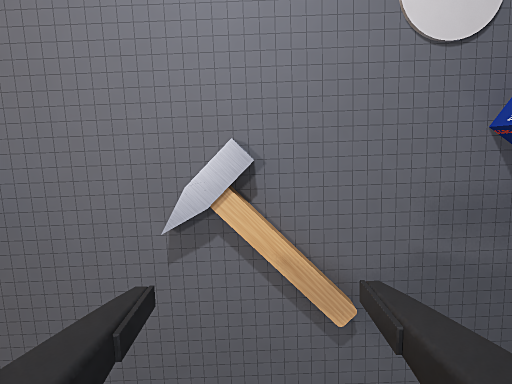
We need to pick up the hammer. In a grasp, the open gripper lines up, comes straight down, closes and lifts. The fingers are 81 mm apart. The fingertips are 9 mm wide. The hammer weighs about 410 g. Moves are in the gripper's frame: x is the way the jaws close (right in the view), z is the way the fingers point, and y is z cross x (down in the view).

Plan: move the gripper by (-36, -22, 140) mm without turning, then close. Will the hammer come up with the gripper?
Yes
